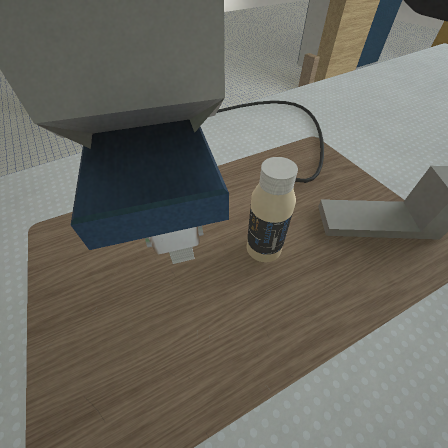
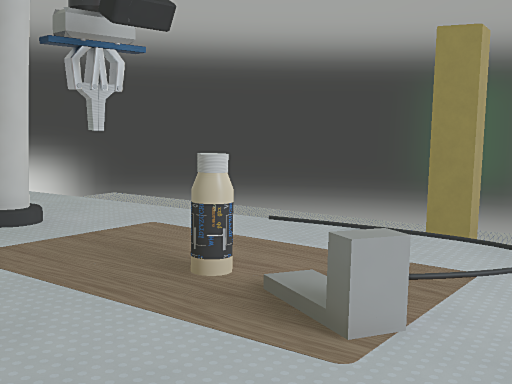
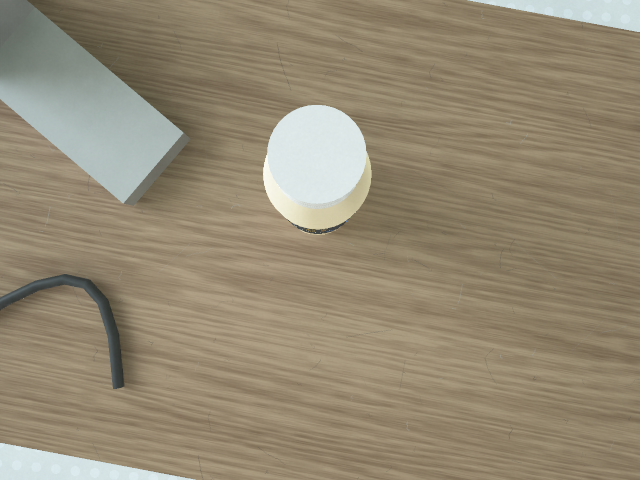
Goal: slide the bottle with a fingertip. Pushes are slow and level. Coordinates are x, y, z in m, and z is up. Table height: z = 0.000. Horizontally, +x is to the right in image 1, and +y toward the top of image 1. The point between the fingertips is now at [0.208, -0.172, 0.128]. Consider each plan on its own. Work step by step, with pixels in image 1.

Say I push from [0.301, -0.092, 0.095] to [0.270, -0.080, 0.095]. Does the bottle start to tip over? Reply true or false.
Center of mass: [269, 218]
Path: [316, 189] to [274, 180]
The push is 0.095 m up, and the edge of the base is 0.019 m past the center of mass.
Tipping takes table friction over about 0.2, and most tables have more.
Answer: true

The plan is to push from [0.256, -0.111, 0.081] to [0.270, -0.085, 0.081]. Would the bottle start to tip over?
Center of mass: [269, 218]
Path: [259, 220] to [272, 196]
The push is 0.081 m up, and the edge of the base is 0.019 m past the center of mass.
Tipping takes table friction over about 0.2, and most tables have more.
Answer: Yes.

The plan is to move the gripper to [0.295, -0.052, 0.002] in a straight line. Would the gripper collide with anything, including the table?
Path of the gripper's tip: [182, 252] to [281, 226]
Height above the table: 0.128 m to 0.002 m
After 0.106 m, a finger hits the bottle at [261, 183].
Answer: Yes

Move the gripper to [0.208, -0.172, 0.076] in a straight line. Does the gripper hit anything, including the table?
Path of the gripper's tip: [182, 252] to [193, 297]
Height above the table: 0.128 m to 0.076 m
Nothing is in the way.
Answer: No
